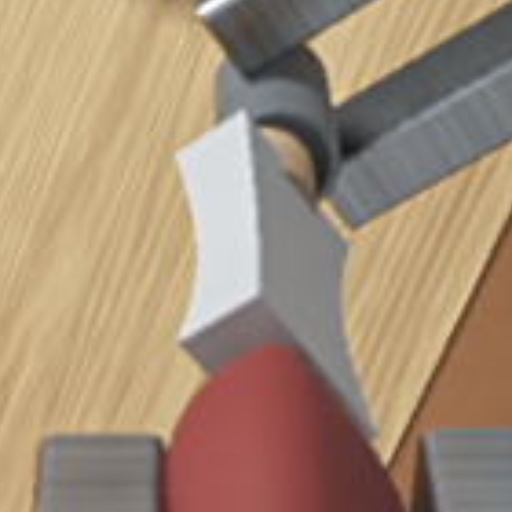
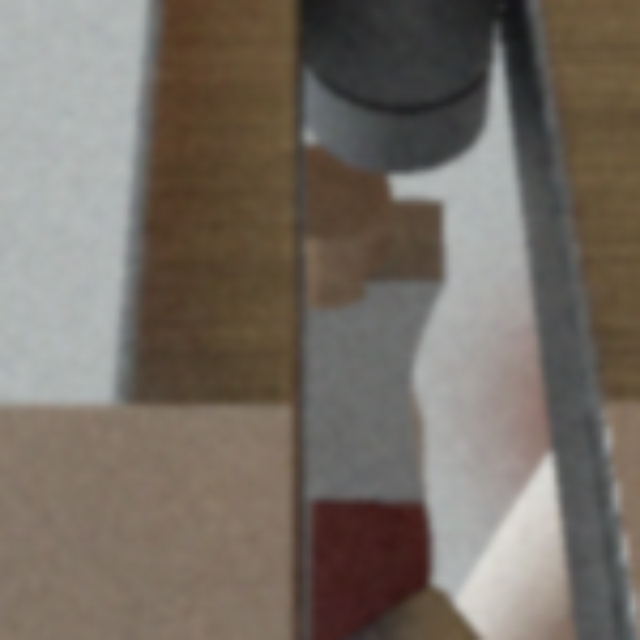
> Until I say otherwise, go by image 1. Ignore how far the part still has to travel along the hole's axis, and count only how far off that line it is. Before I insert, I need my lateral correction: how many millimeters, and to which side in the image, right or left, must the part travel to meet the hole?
2.3 mm, right
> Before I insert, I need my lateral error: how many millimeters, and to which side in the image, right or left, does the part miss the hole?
2.3 mm, left
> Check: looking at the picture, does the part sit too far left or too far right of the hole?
Too far left
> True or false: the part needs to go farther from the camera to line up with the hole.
True
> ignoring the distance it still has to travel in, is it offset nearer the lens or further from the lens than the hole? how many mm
nearer the lens, 5.9 mm
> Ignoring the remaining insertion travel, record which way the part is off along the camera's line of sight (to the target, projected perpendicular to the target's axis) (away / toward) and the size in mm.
Toward, 5.9 mm
